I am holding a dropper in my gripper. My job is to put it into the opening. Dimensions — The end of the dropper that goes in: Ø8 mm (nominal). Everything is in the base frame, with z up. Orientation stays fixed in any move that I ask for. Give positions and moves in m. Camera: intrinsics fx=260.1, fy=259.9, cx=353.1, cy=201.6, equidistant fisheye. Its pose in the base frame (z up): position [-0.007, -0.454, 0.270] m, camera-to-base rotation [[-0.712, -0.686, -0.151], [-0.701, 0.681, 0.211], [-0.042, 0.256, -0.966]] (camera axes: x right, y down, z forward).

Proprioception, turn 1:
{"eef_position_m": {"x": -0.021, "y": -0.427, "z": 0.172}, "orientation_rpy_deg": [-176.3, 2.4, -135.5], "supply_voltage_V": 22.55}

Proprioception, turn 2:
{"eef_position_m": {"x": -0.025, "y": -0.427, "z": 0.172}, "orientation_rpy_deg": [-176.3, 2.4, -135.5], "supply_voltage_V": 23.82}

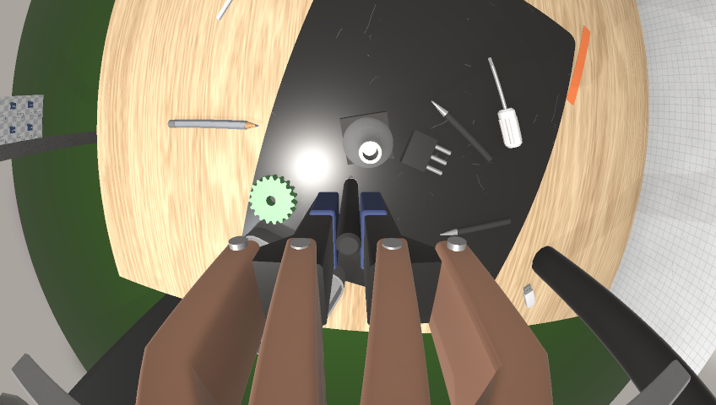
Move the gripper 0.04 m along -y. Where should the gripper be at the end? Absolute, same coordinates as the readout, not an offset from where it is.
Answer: {"x": -0.025, "y": -0.467, "z": 0.172}
